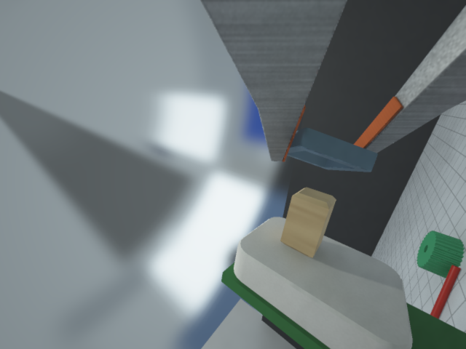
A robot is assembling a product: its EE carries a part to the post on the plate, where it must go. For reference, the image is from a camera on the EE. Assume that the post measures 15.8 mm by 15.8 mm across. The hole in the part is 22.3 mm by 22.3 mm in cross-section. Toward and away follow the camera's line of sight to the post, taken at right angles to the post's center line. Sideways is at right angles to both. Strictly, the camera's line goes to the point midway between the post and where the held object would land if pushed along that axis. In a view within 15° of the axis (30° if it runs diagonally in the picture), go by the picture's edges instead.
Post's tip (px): (315, 194)
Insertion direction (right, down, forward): [-0.15, 0.94, 0.31]
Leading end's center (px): (316, 160)
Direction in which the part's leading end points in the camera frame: [-0.32, 0.95, 0.05]
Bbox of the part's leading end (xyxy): [275, 146, 373, 172]

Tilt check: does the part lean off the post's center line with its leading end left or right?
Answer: Left

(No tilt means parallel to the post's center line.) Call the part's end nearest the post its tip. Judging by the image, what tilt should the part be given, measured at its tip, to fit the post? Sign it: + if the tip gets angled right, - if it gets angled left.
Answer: 3°
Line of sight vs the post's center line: 73°
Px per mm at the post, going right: 2.4
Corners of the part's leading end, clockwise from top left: (275, 151), (299, 146), (373, 172), (327, 169)

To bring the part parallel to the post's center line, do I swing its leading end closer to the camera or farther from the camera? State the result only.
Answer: Farther

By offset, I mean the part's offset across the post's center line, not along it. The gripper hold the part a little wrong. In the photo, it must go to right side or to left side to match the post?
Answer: Right side
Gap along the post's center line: 14.8 mm
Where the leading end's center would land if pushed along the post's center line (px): (307, 189)
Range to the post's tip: 9.4 cm
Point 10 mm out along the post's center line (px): (322, 173)

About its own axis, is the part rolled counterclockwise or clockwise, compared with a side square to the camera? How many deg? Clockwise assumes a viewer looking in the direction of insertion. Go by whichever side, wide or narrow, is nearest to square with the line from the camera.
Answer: 26° counterclockwise
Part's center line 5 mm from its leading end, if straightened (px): (319, 149)
